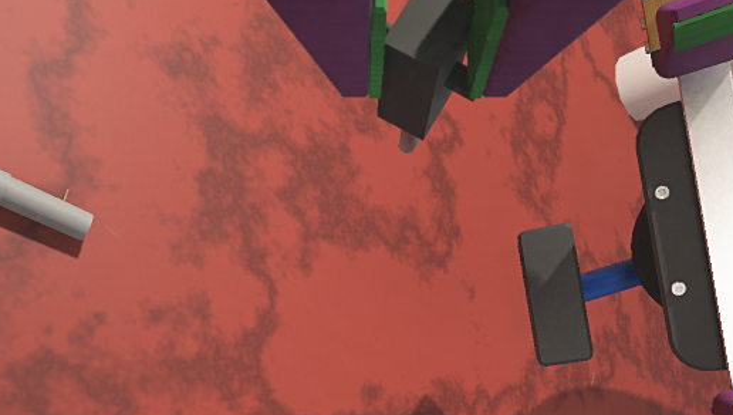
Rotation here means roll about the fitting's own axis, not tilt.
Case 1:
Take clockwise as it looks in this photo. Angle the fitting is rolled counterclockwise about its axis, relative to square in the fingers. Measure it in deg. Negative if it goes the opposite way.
-30
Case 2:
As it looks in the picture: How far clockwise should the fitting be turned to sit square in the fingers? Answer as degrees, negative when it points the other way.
-30
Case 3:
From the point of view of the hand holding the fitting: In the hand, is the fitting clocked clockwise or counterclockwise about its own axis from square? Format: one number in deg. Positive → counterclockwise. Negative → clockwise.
-30
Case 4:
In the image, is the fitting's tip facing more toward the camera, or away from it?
Away
